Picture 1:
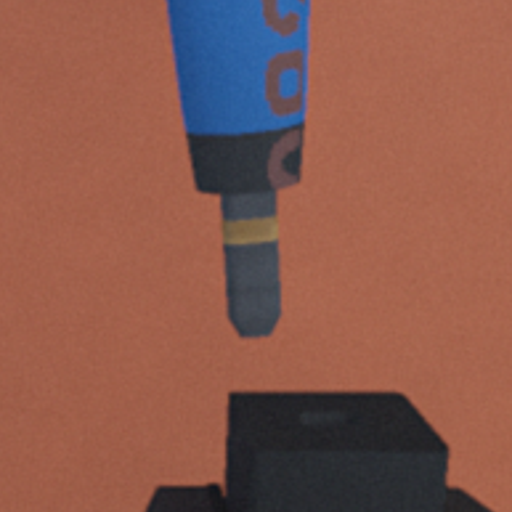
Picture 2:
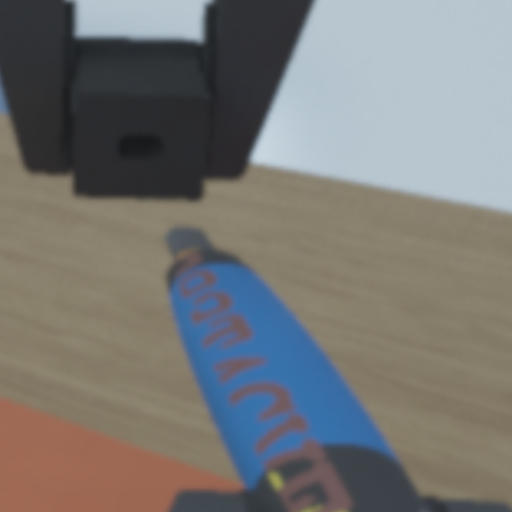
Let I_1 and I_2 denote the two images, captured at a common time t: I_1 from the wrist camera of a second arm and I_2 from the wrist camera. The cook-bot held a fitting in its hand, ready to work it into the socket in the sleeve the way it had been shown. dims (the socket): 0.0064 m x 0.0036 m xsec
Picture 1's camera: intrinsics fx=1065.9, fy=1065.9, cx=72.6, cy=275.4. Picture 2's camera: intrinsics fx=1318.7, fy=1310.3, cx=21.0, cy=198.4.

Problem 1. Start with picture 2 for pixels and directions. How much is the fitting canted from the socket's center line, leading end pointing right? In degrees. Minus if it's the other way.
-7

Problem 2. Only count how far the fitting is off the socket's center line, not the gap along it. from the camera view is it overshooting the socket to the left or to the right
to the right

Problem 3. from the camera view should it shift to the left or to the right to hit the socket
to the left

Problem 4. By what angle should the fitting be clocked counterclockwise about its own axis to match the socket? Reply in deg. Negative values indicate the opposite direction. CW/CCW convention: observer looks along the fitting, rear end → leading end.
0

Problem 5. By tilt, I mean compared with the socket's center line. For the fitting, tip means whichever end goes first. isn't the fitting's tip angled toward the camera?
no

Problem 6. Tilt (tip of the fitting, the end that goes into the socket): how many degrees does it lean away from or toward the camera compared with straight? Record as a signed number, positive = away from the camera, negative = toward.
4°

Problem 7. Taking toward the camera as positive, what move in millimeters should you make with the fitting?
11 mm

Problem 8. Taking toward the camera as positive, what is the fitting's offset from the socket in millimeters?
-11 mm
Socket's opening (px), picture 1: [331, 419]
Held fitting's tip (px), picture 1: [255, 334]
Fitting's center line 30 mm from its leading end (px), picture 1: [240, 42]
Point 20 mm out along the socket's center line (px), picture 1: [345, 213]
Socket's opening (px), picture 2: [140, 147]
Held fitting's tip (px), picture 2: [182, 232]
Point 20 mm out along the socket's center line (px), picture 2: [148, 206]
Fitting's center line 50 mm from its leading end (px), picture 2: [279, 401]
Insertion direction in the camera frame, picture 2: [0.04, -0.39, 0.92]
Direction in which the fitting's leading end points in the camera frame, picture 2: [-0.07, -0.31, 0.95]
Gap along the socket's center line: 5 mm
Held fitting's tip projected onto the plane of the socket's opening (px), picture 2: [179, 217]
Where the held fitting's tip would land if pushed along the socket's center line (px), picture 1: [253, 382]

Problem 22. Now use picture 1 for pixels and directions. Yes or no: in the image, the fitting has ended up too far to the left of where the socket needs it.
Yes

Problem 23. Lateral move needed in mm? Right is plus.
8 mm

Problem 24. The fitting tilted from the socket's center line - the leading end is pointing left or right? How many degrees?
Right, 5°
